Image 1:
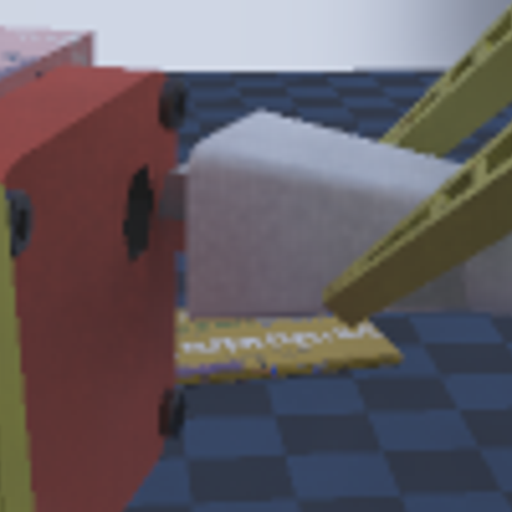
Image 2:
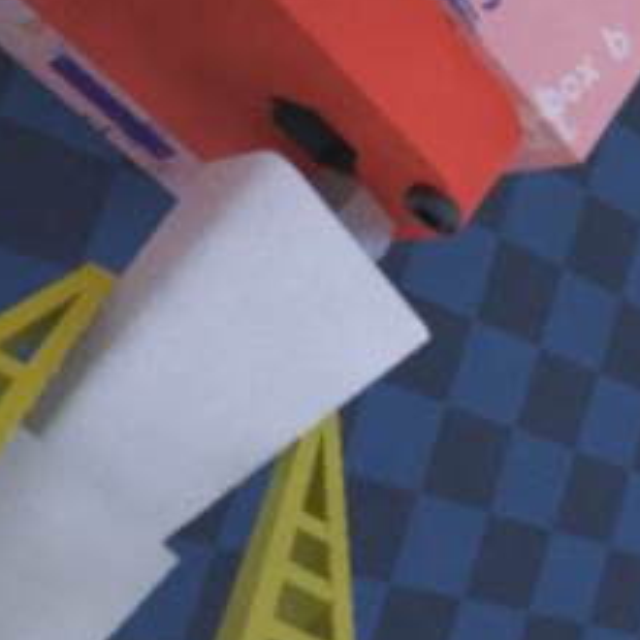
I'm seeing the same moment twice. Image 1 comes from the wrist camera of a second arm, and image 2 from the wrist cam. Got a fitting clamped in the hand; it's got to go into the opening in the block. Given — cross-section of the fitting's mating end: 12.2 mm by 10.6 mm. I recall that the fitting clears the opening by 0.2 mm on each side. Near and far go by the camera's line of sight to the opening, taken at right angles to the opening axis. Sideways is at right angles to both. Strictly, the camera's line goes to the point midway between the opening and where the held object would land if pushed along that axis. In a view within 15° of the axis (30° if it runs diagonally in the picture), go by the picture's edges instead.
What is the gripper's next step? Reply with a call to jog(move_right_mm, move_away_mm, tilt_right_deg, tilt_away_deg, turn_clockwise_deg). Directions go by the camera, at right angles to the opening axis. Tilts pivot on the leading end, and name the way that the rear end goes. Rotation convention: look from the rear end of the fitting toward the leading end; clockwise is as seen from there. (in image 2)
jog(-8.9, -4.2, 7, 2, -1)
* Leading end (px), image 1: (174, 205)
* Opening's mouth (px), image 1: (138, 213)
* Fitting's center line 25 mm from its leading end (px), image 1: (356, 226)
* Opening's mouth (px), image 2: (314, 136)
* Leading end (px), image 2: (359, 208)
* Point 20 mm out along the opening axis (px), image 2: (203, 273)
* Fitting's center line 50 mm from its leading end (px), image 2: (24, 542)
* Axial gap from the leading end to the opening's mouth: 2 mm
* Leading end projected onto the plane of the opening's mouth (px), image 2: (368, 196)
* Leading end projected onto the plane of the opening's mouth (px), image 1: (161, 204)

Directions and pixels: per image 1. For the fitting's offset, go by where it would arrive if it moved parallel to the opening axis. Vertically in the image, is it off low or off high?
High

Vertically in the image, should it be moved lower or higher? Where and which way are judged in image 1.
Lower
